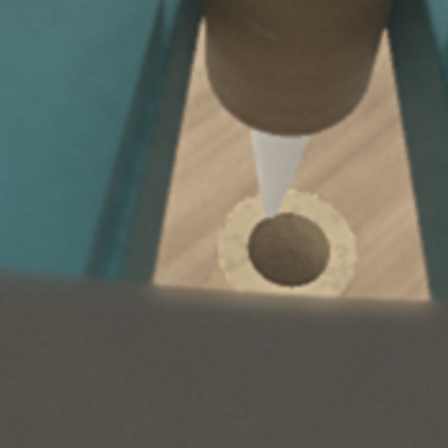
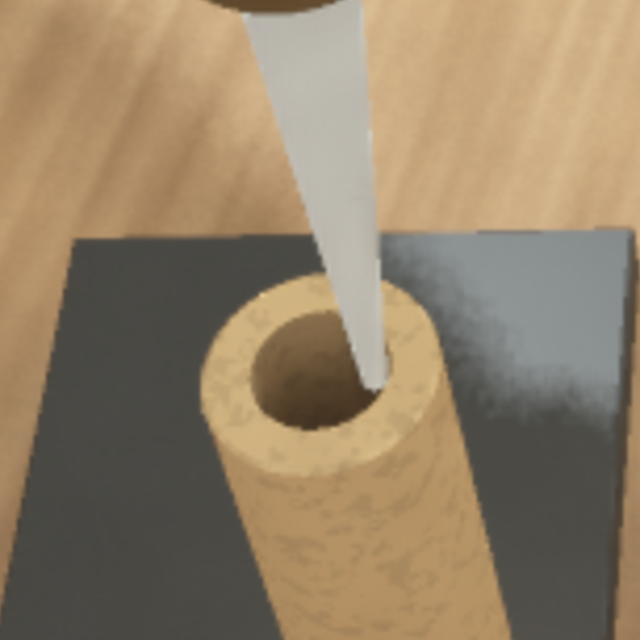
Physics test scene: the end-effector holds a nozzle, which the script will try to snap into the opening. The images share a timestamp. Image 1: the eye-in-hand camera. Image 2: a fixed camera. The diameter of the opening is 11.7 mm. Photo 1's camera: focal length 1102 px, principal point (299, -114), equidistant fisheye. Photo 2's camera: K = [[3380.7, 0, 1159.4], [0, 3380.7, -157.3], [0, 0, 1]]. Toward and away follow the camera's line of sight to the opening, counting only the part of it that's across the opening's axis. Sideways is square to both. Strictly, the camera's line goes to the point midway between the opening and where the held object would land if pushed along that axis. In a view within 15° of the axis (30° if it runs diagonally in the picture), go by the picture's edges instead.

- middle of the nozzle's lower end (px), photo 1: (270, 211)
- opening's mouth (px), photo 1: (288, 249)
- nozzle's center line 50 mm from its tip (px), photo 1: (289, 54)
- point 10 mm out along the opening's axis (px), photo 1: (299, 218)
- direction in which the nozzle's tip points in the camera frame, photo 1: [-0.06, 0.57, 0.82]
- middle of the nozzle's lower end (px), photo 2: (375, 381)
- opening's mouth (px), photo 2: (320, 369)
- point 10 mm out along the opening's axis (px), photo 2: (301, 304)
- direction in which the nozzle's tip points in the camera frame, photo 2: [-0.02, 0.77, 0.63]
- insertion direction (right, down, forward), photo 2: [-0.03, 0.65, 0.76]
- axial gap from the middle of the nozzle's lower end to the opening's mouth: 2.0 mm
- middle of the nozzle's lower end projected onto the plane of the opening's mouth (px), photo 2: (378, 394)
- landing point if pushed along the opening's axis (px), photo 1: (268, 217)

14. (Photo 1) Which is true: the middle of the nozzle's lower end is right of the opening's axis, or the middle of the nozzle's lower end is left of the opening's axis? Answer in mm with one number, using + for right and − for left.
-4.1

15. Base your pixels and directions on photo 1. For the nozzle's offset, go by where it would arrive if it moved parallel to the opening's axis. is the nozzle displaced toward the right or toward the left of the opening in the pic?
toward the left

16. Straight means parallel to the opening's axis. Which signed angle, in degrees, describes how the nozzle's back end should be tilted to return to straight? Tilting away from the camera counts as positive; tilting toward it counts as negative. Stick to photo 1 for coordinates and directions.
+10°

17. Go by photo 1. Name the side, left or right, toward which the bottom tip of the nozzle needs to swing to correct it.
left

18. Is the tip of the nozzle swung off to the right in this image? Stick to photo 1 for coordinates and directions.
Yes.

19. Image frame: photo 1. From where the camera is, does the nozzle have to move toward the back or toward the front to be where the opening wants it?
front
